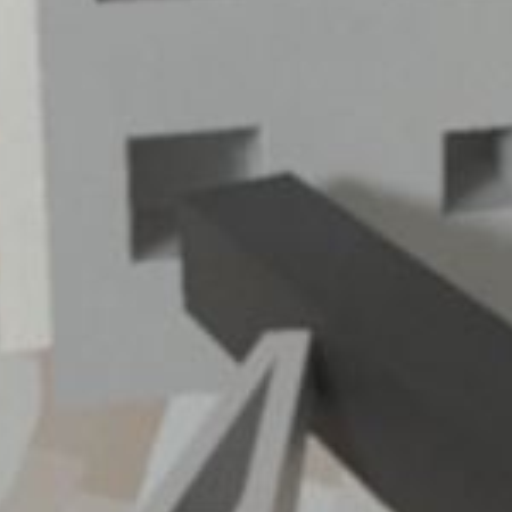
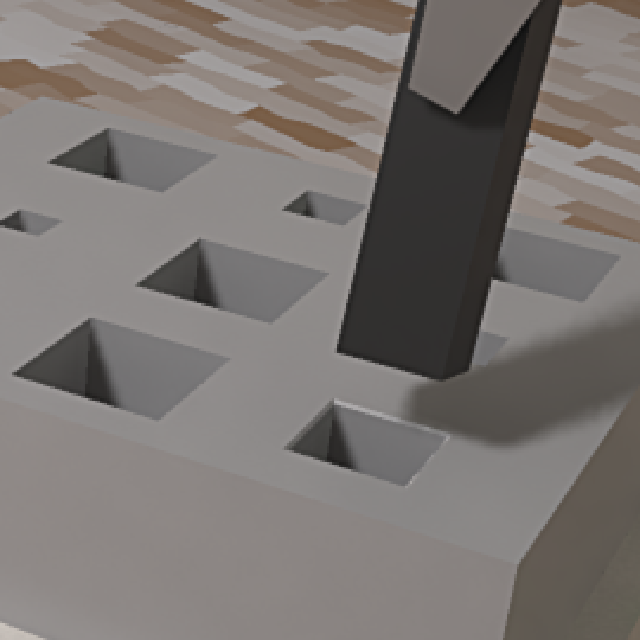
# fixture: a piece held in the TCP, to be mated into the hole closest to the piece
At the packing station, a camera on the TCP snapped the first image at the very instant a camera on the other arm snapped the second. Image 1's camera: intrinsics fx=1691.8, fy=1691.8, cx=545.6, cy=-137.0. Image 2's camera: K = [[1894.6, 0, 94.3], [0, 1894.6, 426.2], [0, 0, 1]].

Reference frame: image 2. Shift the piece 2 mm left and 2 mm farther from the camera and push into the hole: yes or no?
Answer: No. That move goes the wrong way. Tilt the piece's tail end 5° left and 16° closer to the camera, pivoting on its tip. Move the piece 2 mm left and 2 mm closer to the camera. Then push it straight in.
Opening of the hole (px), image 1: (197, 196)
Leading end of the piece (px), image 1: (236, 239)
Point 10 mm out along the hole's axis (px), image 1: (205, 233)
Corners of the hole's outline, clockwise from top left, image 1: (128, 139), (261, 127), (265, 251), (132, 264)
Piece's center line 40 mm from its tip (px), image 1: (442, 408)
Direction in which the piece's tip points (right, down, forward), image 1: [-0.54, -0.14, 0.83]
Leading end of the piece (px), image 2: (403, 361)
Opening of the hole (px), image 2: (368, 441)
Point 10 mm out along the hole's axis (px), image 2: (381, 356)
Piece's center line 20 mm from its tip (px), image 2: (449, 172)
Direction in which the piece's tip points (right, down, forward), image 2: [-0.20, 0.95, 0.22]
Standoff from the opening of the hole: 9 mm
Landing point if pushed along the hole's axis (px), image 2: (391, 434)
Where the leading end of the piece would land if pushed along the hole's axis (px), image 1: (228, 207)
